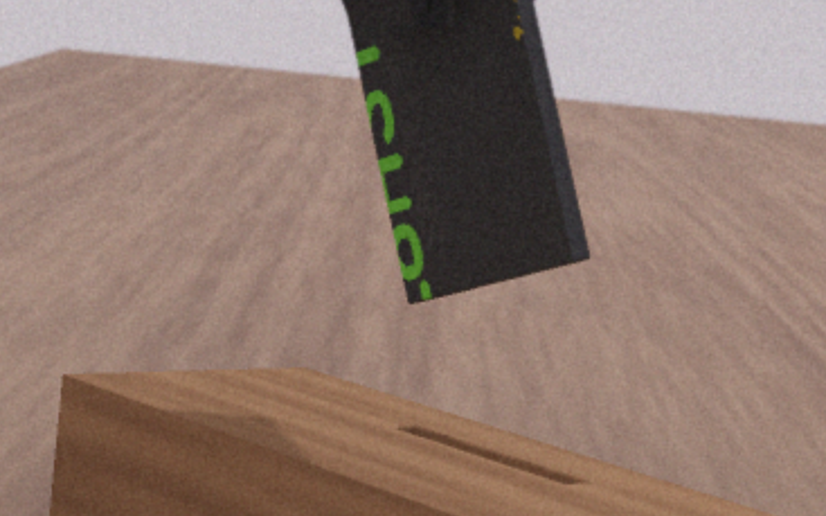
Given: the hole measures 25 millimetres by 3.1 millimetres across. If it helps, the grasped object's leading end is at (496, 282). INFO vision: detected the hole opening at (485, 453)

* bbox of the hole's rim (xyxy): [388, 424, 590, 483]
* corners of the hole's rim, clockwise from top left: (388, 425), (413, 424), (590, 482), (564, 483)
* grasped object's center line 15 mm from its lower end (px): (462, 123)
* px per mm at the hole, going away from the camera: 2.0
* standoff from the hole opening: 16 mm
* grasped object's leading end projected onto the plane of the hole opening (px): (479, 451)

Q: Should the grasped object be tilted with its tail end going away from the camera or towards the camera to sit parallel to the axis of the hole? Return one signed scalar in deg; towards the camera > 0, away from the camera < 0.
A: 9.2

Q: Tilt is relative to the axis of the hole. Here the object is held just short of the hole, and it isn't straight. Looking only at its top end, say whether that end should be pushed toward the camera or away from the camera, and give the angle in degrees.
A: Toward the camera, 9.2°

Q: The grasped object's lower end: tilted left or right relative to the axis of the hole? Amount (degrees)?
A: 18.1 deg right

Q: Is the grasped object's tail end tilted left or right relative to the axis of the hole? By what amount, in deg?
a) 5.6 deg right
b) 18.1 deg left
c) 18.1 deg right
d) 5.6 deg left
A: b

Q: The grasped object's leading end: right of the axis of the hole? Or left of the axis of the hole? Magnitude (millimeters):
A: 1 mm left

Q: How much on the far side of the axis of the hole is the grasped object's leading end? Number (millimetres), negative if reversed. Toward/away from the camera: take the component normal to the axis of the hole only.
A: 1
